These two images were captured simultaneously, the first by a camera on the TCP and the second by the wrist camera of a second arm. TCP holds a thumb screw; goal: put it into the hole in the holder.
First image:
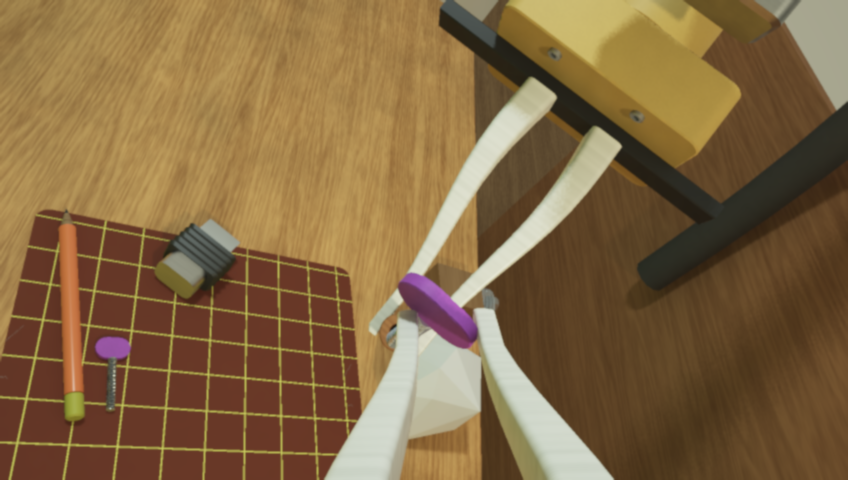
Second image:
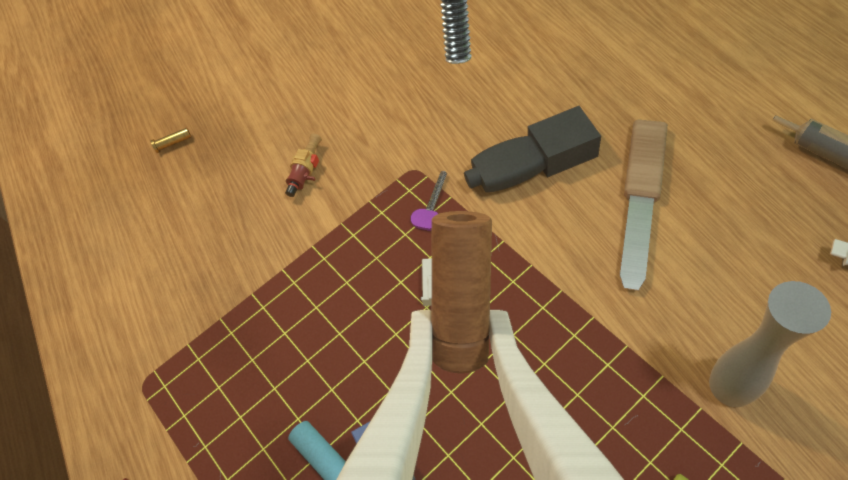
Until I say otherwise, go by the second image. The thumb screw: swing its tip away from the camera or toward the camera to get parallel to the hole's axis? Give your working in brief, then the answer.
If it were straight, the thumb screw would be seen about 89° from end-on
It's seen about 72° from end-on
Its tail end leans 89 - 72 = 17° toward the camera, so its tip points away from the camera
Answer: toward
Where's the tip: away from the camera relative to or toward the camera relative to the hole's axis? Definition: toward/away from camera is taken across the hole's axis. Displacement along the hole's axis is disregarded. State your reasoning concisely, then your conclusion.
Tip at (458, 59), hole at (461, 217)
Gap along the axis ≈ 29.6 mm
Pushed straight in, it lands at (456, 216)
Its miss has a component of 1.3 px away from the camera
Scale that way ≈ 1.25 px/mm
Offset = 1.3 / 1.25 = 1.0 mm
Answer: away
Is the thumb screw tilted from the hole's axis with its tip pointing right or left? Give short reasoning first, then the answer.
Tip at (458, 59)
10 mm back along its center line: (454, 3)
If it were straight, that would be at (458, 1)
The difference has a component of 4.7 px left
At about 5.65 px/mm, that's 4.7 / 5.65 = 0.8 mm
Its tail end leans asin(0.8 / 10) = 5° that way, so its tip points right
Answer: right
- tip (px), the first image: (394, 339)
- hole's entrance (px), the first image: (398, 332)
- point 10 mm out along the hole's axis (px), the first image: (397, 333)
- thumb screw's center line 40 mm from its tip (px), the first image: (438, 310)
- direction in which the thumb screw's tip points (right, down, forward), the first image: [-0.27, 0.28, 0.92]
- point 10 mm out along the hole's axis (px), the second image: (462, 166)
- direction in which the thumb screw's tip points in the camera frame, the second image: [0.10, 0.83, 0.55]
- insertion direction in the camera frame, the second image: [0.00, 0.96, 0.29]
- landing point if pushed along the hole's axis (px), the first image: (398, 337)
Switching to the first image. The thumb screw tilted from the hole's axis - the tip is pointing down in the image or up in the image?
down
